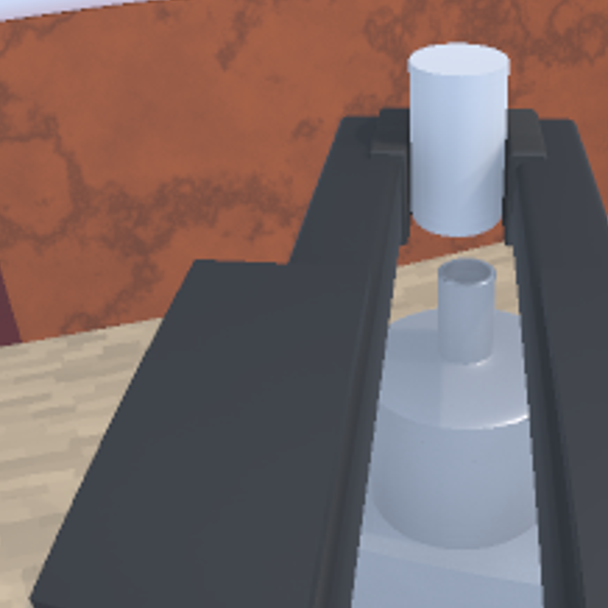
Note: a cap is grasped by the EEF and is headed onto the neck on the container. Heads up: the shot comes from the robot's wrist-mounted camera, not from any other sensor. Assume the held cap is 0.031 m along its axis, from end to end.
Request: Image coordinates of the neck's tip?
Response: [466, 271]

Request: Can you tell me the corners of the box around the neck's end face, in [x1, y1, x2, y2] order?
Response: [437, 257, 495, 285]

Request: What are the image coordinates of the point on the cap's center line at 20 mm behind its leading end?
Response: [458, 116]

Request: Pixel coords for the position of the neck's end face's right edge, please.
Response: [495, 271]

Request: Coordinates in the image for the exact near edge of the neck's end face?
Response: [466, 285]

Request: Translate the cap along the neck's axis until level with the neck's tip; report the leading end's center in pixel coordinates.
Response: [456, 282]

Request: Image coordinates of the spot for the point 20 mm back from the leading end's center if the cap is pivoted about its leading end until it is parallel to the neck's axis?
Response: [457, 111]

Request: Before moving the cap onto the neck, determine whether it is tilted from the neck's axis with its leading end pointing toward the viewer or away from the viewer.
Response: away

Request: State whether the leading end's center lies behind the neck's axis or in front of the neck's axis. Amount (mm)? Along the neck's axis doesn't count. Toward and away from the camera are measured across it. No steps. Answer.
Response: in front, 5 mm

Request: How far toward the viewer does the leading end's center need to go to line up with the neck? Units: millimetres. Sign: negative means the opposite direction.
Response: -5
